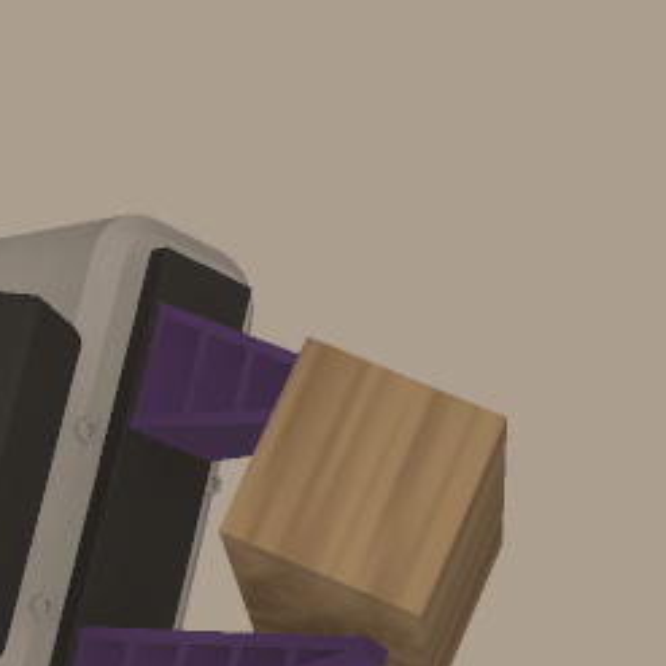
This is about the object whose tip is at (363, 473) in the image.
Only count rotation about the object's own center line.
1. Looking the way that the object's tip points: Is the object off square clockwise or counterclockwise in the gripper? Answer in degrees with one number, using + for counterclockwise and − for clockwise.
11.8
